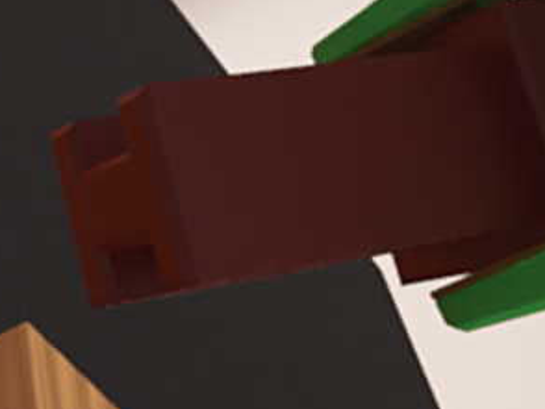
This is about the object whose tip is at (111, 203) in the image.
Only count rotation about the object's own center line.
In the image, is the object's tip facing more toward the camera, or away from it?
Toward
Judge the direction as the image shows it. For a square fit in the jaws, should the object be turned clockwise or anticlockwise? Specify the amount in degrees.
18° anticlockwise
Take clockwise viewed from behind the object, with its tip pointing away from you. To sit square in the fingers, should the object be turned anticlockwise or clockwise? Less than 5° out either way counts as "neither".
Clockwise
